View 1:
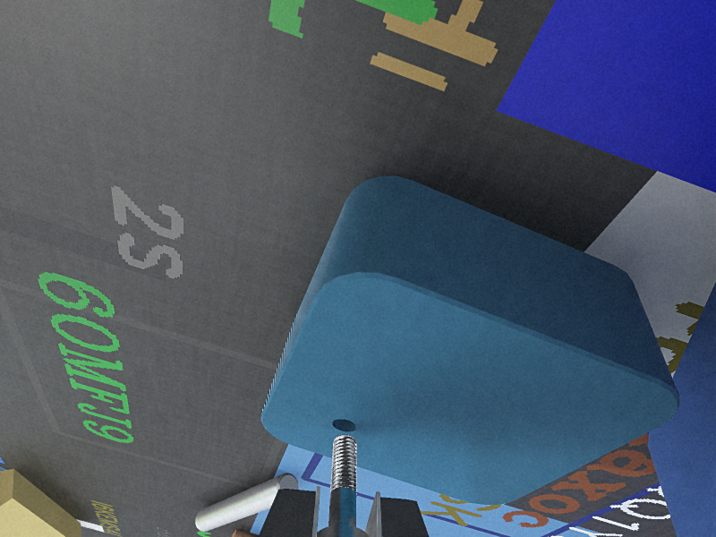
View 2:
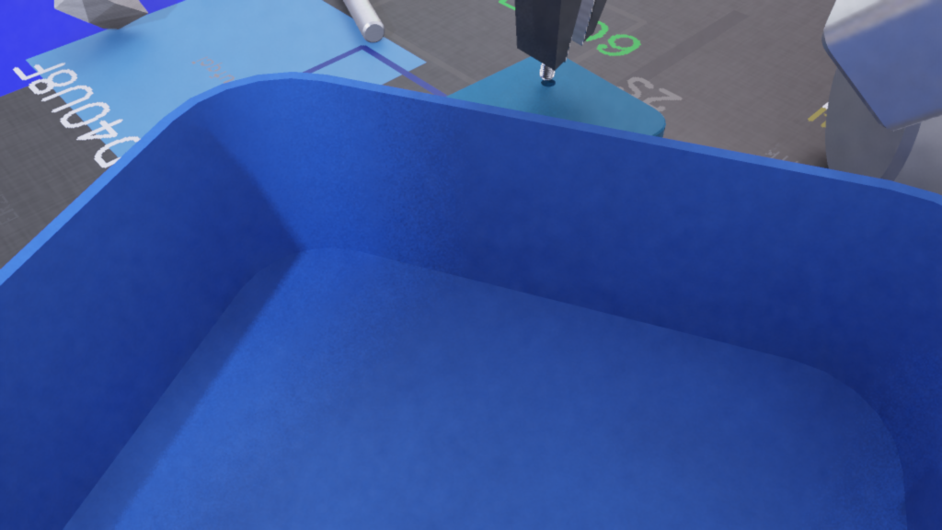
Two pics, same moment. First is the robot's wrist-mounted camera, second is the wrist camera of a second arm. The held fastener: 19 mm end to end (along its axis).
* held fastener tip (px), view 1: [345, 441]
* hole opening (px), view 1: [344, 425]
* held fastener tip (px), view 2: [546, 75]
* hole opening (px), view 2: [548, 82]
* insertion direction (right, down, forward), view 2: [0.01, 0.68, 0.74]
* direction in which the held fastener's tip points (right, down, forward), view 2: [-0.07, 0.49, 0.87]
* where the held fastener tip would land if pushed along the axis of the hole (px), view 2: [546, 83]
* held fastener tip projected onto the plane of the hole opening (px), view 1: [347, 427]
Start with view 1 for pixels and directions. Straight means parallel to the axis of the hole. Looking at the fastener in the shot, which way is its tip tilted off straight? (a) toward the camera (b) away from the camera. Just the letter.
b
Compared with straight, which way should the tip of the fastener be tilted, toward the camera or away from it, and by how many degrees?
Toward the camera, 12°
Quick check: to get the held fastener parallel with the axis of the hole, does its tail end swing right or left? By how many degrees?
left, 8°
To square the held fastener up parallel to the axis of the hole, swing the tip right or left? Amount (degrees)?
right, 8°
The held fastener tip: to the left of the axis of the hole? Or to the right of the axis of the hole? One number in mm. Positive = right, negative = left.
1
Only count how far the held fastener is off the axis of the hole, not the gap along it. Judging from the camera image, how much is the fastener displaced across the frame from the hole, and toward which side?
1 mm toward the right
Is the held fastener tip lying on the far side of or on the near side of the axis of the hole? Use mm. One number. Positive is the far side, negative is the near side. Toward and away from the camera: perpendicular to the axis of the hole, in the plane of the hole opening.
0
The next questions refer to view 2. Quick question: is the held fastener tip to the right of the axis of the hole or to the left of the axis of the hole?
left
